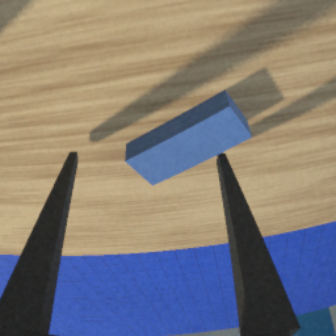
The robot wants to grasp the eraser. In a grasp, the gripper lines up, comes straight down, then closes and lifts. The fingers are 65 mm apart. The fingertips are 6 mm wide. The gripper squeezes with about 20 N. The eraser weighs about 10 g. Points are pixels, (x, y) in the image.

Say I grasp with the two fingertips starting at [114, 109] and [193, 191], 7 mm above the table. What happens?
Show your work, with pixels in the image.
Way in: clear.
The fingers overlap it by 4 mm from their tips.
Width at the pads: 20 mm
Once gripped, the pads press on it head-on.
Weight: about 10 g
Center of mass: [187, 141], 15 mm horizontally from the middle of where it's gripped
The pads can hold that.
Answer: It's held firmly, and lifts cleanly.
